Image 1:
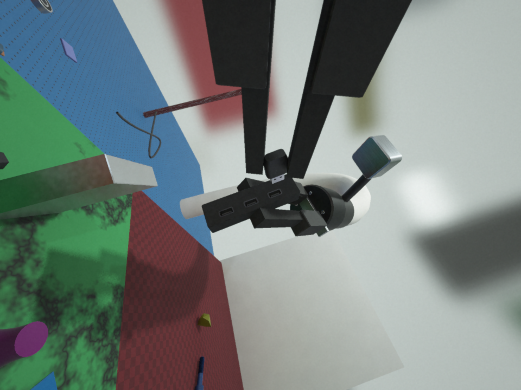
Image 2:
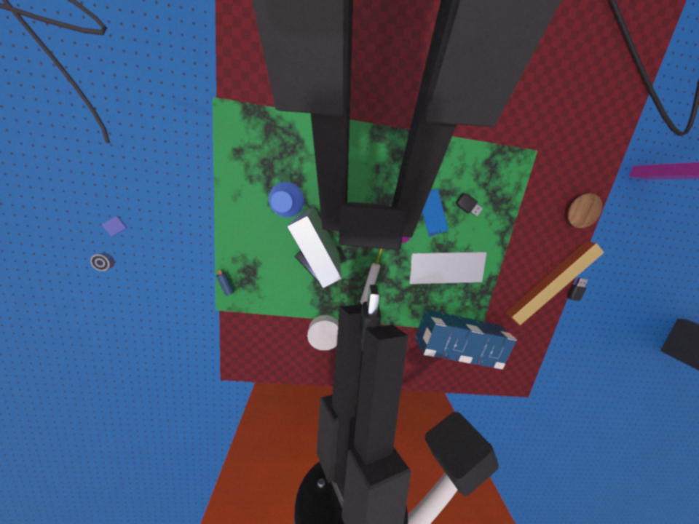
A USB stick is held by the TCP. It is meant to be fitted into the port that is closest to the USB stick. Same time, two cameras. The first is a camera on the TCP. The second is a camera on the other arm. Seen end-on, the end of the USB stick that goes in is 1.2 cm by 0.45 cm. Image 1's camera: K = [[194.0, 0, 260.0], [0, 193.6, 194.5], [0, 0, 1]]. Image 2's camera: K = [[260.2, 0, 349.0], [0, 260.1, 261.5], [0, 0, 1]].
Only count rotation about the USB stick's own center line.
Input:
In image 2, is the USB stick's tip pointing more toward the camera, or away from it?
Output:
Toward
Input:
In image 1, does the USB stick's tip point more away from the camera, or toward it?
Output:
Away
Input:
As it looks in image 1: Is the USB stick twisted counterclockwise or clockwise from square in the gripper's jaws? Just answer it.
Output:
Counterclockwise
